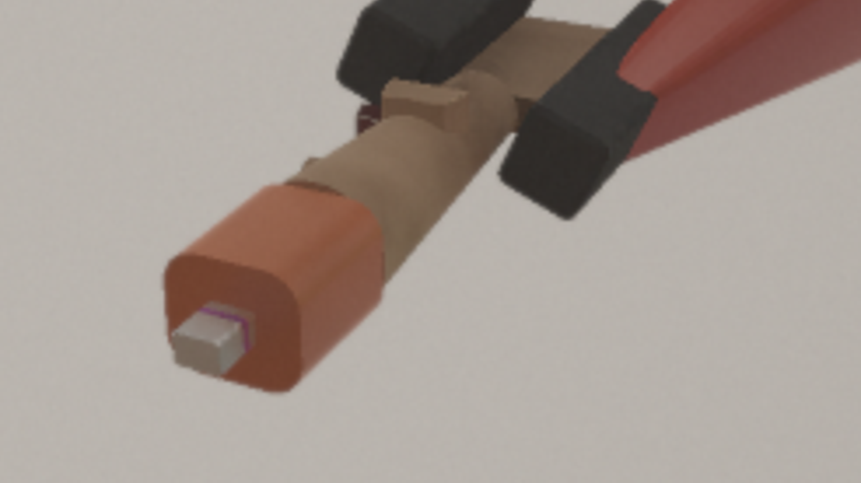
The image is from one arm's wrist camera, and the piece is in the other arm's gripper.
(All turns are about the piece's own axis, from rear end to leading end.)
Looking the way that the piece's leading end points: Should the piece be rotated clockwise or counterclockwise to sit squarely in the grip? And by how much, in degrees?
23° counterclockwise
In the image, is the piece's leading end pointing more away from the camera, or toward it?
toward
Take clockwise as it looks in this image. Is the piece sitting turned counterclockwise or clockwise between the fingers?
counterclockwise
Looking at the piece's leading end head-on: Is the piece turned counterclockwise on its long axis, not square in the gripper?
yes
